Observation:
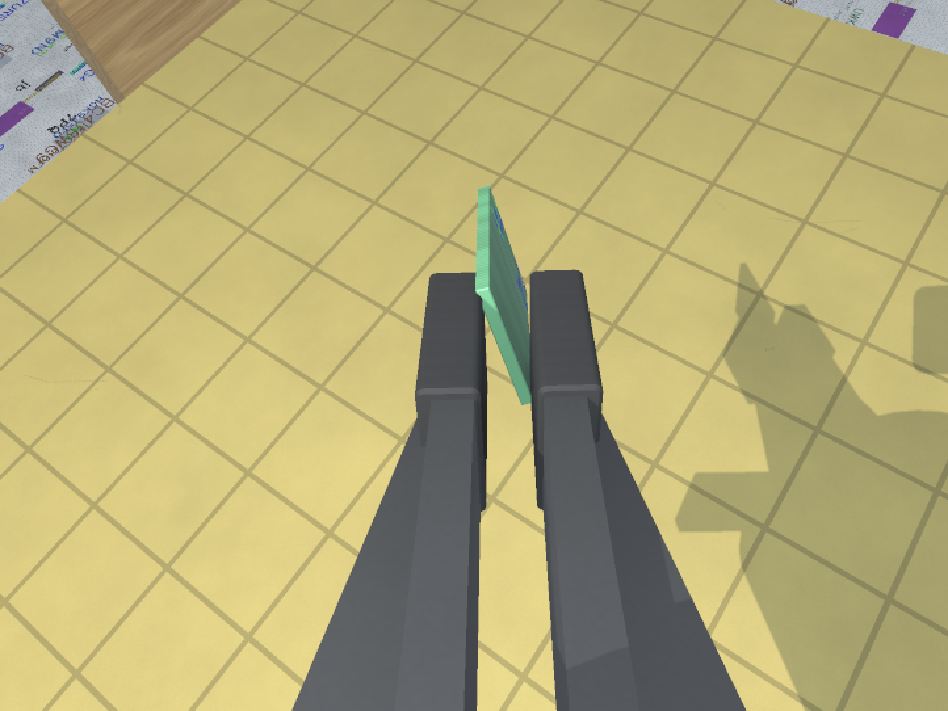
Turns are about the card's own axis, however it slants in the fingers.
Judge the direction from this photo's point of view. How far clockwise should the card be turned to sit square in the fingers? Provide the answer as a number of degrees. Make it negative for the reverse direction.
16

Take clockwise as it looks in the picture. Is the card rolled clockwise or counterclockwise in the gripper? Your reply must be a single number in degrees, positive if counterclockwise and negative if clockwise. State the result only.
16
